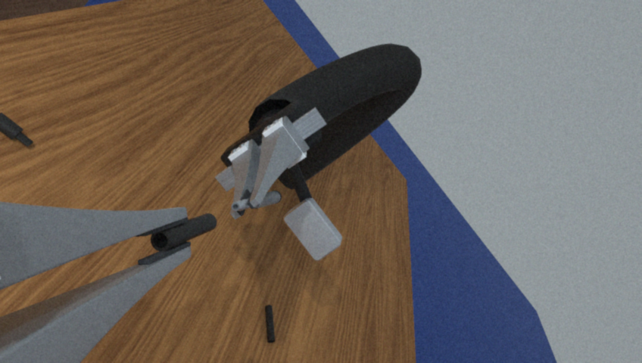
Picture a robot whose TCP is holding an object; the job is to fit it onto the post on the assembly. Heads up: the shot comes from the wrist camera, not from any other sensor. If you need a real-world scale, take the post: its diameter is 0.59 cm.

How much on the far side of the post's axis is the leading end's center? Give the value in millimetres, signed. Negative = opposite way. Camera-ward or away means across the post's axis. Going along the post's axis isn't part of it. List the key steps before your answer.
Leading end at [208, 221], post at [235, 206]
Gap along the axis ≈ 20.4 mm
Pushed straight on, it lands at [225, 217]
Its miss has a component of 11.9 px to the far side
Scale that way ≈ 1.73 px/mm
Offset = 11.9 / 1.73 = 6.9 mm
So: 6.9
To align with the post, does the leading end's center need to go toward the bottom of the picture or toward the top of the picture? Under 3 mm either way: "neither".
up
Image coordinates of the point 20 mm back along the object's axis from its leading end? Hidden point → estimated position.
[188, 229]
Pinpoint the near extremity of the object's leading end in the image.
[216, 219]
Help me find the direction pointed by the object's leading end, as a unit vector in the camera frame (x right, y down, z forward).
[0.20, -0.08, 0.98]
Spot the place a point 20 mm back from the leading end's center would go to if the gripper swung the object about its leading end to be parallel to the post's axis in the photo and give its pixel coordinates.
[188, 227]
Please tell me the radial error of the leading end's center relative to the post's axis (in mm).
8.0
